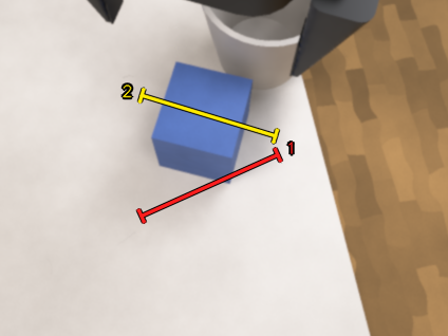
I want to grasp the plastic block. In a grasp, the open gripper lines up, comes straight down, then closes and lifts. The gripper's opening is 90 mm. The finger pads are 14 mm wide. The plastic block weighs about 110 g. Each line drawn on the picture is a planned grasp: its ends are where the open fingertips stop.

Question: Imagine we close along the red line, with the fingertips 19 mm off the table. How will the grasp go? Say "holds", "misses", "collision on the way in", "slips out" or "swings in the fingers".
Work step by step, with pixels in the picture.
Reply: Open fingertips: (141, 216) and (277, 154)
Way in: clear.
The fingers overlap it by 36 mm from their tips.
They meet a corner or a slope.
That's too steep for friction to hold.
Answer: slips out
